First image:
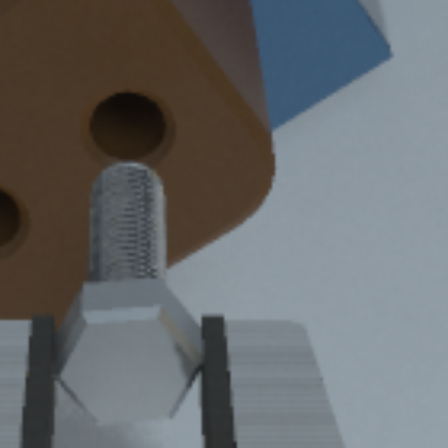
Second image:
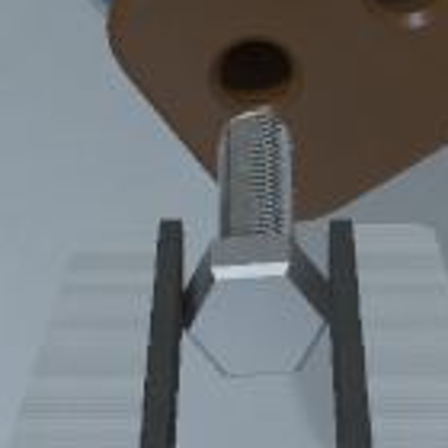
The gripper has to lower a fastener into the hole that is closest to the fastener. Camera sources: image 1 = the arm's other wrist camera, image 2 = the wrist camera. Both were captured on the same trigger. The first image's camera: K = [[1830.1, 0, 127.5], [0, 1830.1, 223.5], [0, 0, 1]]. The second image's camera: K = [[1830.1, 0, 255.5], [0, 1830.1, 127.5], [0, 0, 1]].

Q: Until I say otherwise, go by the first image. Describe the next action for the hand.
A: It's lined up and straight, so push it straight in.
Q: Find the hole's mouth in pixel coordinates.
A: [127, 130]
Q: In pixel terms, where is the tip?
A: [127, 192]
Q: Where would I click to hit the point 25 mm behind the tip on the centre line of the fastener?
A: [127, 365]
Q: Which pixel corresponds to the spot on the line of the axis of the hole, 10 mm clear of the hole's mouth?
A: [127, 185]
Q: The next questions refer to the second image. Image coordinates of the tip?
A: [256, 141]
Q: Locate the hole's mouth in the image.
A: [256, 77]
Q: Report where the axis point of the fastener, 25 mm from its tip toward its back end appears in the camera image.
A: [256, 319]
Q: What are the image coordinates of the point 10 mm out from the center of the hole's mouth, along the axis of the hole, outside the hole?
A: [256, 134]
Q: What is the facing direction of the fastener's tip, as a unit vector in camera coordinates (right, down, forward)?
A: [0.00, -0.49, 0.87]
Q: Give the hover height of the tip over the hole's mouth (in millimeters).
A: 11 mm
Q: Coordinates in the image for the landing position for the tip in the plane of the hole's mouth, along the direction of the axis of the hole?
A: [256, 77]
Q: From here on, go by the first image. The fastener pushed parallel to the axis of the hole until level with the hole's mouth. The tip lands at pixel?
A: [127, 130]
